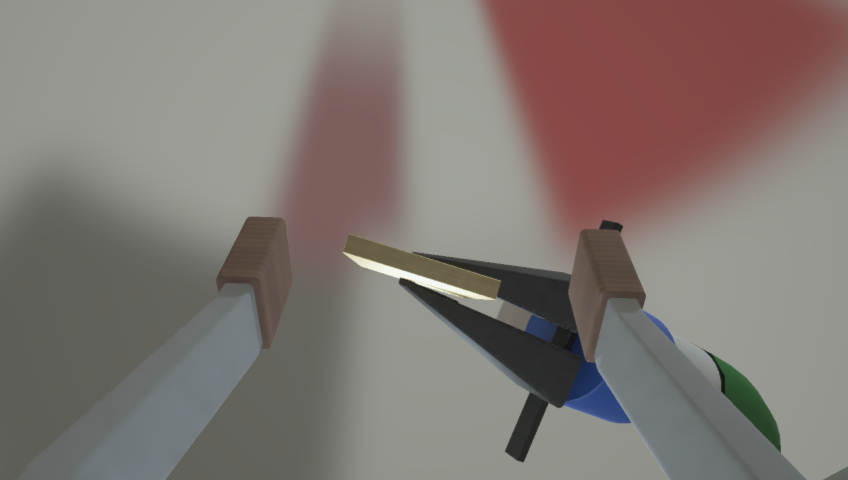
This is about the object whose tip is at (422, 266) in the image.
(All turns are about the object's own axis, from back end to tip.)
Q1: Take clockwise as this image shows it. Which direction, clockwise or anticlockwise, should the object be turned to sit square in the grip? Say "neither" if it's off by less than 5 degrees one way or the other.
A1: Clockwise
